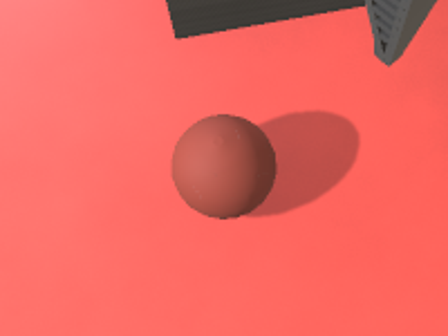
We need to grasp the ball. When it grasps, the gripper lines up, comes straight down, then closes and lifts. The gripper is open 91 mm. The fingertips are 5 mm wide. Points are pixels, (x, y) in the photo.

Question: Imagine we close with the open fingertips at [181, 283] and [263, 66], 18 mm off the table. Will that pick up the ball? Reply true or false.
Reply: true
